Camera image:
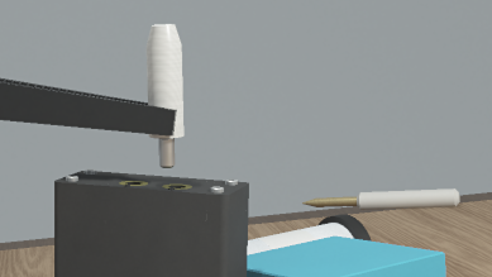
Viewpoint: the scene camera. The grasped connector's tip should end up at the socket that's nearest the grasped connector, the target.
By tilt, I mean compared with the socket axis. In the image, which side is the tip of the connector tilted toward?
Right

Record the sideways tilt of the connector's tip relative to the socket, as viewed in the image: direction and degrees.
Right, 2°

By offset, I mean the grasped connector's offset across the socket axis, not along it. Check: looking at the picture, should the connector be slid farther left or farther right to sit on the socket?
Farther right
